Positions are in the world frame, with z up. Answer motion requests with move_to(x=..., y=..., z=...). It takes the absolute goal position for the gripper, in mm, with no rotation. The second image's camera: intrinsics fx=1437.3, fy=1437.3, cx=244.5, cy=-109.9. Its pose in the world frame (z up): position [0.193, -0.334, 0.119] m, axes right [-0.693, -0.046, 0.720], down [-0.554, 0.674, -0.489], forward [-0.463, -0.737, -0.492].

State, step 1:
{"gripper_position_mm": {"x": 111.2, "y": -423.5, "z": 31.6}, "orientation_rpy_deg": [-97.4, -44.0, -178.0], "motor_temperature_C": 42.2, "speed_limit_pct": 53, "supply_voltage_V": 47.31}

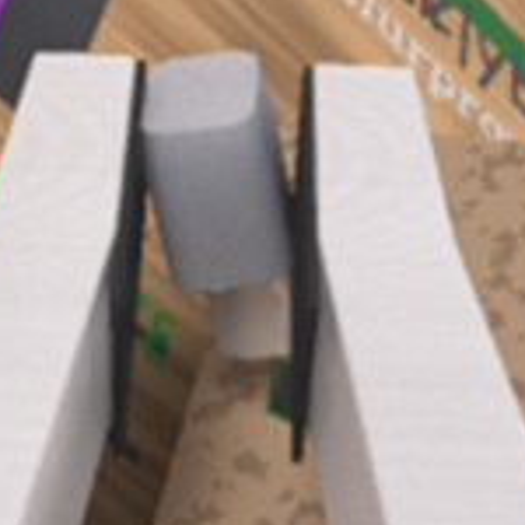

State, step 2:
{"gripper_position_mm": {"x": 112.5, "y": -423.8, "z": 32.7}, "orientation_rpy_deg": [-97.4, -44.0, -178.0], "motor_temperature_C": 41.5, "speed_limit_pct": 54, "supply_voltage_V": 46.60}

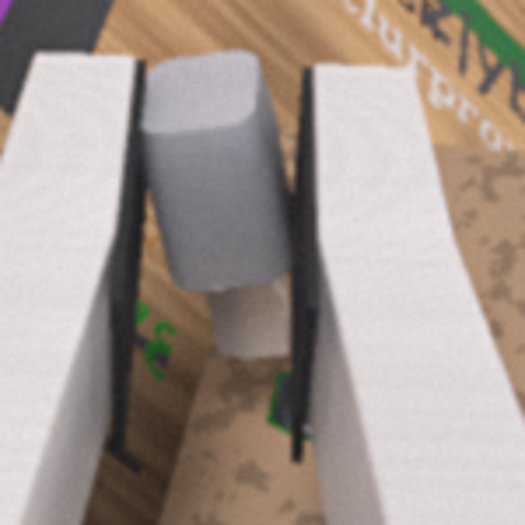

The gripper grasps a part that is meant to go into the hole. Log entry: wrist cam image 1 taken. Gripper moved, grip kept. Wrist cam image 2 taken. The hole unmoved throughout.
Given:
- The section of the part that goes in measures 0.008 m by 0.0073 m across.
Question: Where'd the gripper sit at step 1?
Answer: {"x": 111.2, "y": -423.5, "z": 31.6}
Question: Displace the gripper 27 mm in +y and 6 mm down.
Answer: move_to(x=112.5, y=-396.8, z=26.7)
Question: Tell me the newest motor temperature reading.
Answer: 41.5 C
